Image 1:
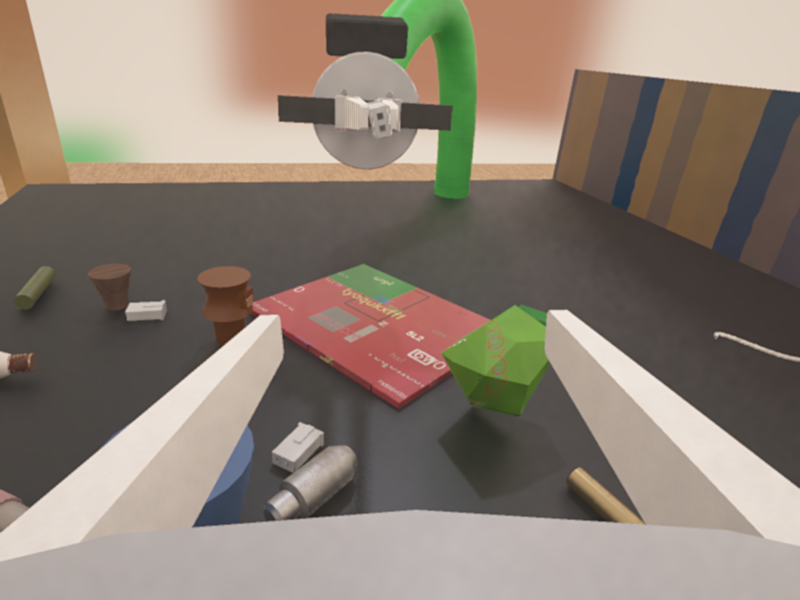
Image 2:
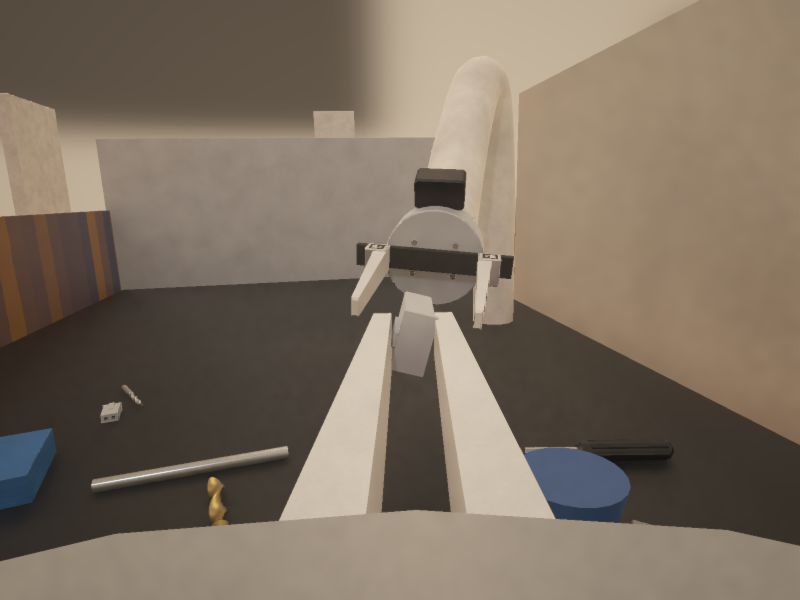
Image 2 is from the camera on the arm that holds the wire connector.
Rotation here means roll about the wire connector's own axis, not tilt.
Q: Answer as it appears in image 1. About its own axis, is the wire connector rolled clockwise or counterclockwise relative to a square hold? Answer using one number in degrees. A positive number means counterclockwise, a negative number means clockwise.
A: 15
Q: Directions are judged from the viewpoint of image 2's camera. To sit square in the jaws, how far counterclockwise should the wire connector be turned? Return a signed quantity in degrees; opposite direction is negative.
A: 15
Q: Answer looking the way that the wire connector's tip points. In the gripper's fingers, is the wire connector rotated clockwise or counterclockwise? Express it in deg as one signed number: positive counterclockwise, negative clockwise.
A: -15
